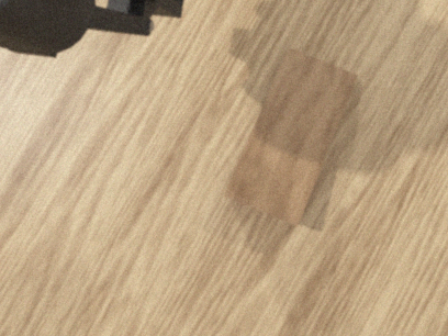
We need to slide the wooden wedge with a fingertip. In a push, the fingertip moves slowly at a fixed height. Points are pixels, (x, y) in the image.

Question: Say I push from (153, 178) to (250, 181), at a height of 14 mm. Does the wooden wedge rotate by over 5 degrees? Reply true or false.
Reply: true
